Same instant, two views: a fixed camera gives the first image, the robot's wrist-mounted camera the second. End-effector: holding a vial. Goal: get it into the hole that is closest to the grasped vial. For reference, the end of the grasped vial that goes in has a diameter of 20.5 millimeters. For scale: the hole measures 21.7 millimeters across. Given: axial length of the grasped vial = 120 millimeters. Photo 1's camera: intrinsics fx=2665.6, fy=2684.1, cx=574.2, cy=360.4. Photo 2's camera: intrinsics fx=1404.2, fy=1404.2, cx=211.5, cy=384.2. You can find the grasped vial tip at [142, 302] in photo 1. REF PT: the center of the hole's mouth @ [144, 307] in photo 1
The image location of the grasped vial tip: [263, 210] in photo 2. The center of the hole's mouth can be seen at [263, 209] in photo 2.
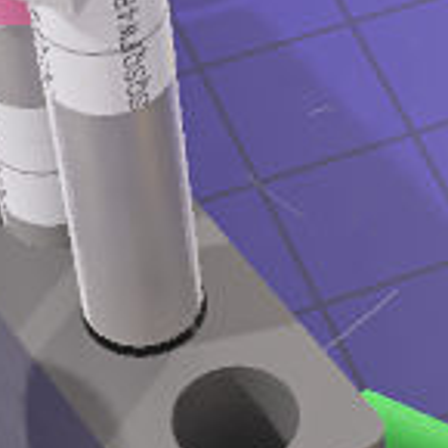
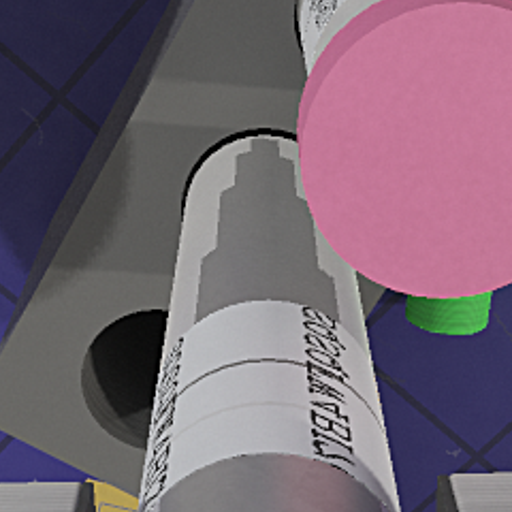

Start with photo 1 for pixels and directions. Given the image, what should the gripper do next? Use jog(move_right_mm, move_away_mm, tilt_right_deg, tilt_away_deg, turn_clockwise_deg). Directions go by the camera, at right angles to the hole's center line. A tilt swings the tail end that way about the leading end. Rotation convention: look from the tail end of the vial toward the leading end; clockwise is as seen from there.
jog(0.1, -0.1, 0, 0, 0)
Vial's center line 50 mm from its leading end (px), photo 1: [114, 106]
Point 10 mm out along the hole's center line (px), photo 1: [139, 270]
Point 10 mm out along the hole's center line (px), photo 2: [264, 232]
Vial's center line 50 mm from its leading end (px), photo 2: [266, 363]
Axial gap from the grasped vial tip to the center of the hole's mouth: 1.2 mm
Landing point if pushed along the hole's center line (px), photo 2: [263, 207]
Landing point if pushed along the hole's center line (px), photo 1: [143, 306]
